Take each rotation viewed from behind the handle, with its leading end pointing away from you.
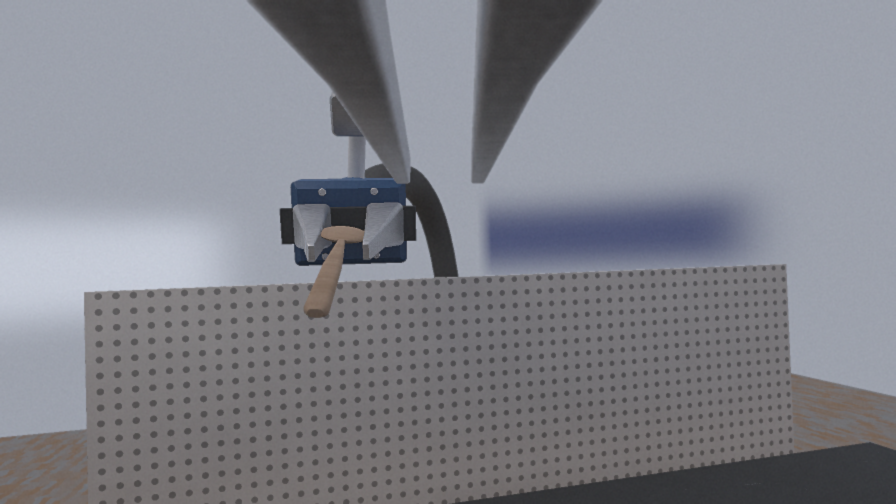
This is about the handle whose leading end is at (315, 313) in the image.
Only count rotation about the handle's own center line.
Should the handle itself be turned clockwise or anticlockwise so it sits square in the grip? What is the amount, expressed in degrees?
6° clockwise
